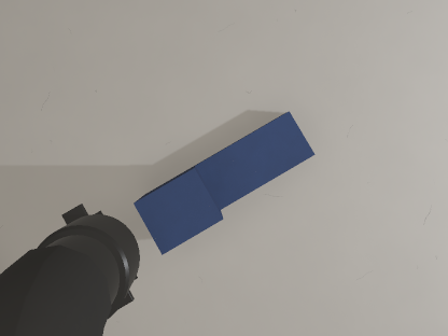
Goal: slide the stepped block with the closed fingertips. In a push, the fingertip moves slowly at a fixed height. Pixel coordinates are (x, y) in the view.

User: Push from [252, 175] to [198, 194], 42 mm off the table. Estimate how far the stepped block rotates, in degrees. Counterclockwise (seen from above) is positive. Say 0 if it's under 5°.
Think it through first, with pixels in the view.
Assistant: In the view, it goes mostly left.
The center of mass is at [204, 190].
The push's line passes through the center of mass.
Pushing left, through the center of mass, slides it with almost no turn.
Answer: 0
